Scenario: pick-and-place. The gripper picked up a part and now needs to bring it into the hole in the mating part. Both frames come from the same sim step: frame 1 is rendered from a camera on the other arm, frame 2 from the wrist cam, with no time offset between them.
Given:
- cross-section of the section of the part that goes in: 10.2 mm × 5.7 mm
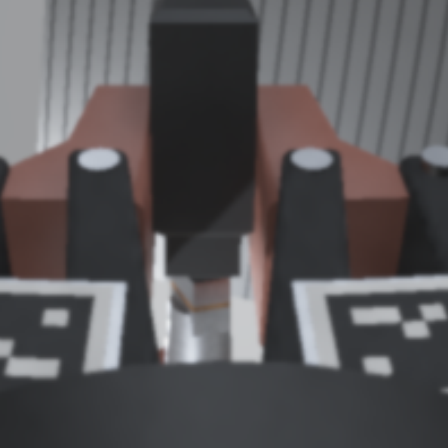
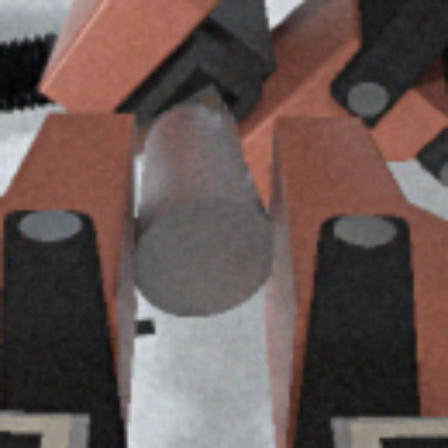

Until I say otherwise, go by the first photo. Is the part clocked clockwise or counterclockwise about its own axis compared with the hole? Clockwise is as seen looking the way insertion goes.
Clockwise
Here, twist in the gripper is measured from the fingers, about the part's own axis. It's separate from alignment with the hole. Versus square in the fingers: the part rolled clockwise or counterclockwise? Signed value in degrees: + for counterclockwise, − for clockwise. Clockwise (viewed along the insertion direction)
31
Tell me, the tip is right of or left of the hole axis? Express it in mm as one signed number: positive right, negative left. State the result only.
-0.3
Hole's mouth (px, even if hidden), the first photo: (202, 254)
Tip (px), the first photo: (199, 268)
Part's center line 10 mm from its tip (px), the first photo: (199, 327)
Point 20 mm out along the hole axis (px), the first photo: (201, 365)
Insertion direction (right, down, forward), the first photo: [0.00, -0.97, -0.23]
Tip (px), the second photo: (186, 124)
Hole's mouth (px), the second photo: (188, 117)
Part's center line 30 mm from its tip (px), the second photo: (203, 249)
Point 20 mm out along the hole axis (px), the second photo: (189, 202)
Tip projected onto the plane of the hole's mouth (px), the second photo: (186, 115)
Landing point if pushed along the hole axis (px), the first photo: (199, 254)
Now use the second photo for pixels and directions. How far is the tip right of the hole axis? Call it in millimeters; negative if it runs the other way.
-0.2
